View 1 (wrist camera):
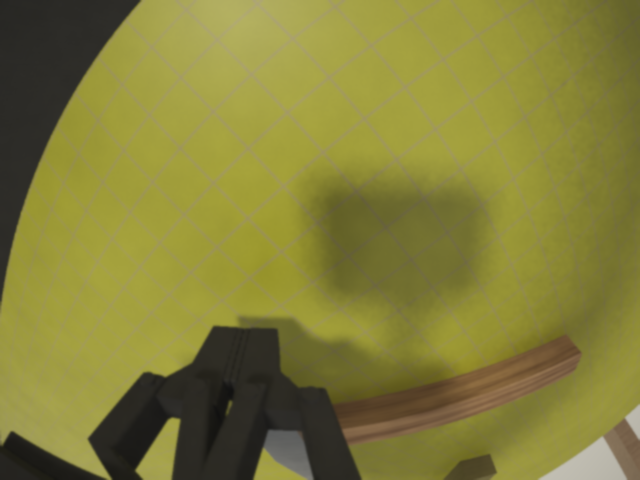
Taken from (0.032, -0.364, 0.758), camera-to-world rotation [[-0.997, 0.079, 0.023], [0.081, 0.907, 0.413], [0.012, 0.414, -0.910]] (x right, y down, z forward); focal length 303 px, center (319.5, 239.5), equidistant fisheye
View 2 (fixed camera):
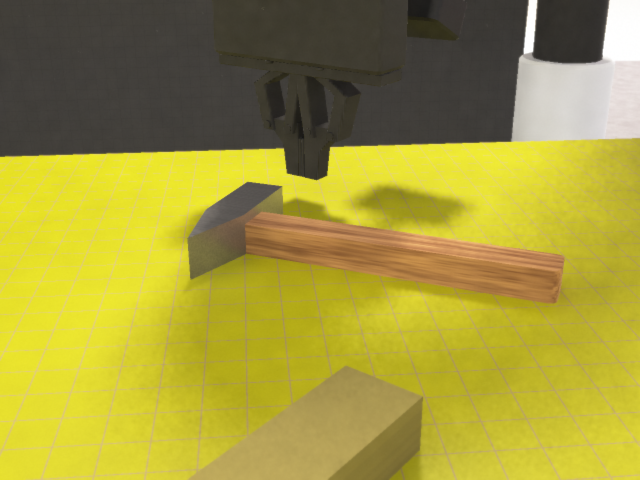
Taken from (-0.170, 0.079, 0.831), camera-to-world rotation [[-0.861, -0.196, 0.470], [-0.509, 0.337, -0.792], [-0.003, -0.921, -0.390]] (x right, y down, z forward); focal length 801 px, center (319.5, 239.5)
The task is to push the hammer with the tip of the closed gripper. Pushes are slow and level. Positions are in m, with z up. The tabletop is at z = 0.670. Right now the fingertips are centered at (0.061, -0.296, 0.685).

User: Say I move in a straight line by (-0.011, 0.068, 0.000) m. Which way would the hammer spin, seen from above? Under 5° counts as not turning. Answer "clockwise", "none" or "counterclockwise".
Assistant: none

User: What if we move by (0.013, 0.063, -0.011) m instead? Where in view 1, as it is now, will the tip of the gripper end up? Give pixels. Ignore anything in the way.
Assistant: (255, 413)

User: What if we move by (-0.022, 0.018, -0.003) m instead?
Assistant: (316, 364)

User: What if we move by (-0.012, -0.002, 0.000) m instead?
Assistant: (281, 333)

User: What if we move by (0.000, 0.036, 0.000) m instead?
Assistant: (267, 401)
